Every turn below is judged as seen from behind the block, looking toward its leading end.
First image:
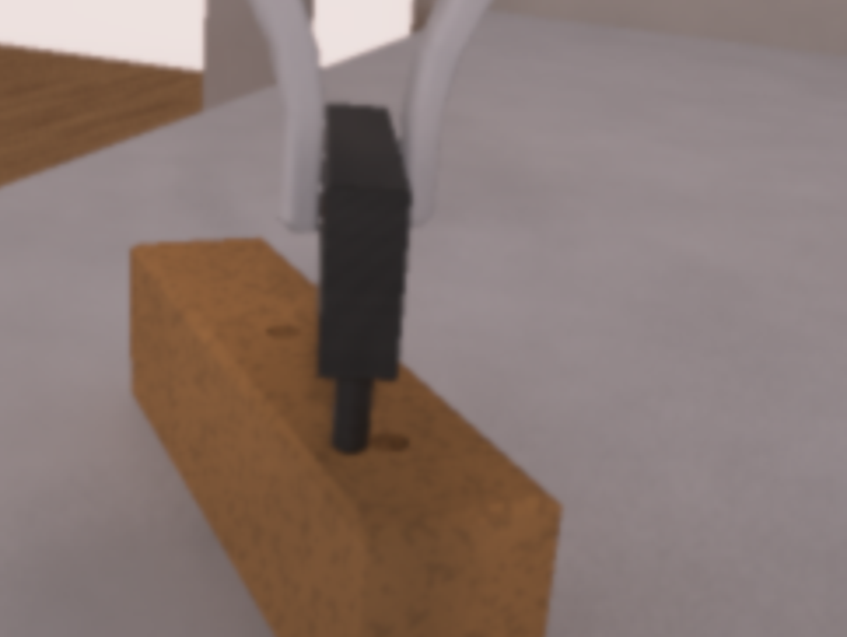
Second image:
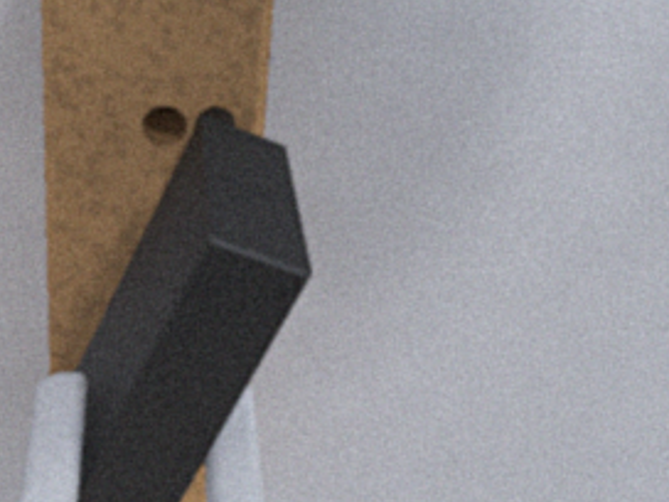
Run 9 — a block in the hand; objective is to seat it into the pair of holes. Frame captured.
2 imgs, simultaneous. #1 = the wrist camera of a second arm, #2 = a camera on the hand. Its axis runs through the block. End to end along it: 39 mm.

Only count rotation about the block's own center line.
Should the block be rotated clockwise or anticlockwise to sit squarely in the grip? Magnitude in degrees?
Anticlockwise, 21°

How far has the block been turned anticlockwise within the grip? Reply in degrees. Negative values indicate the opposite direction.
-21

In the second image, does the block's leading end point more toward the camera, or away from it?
Away
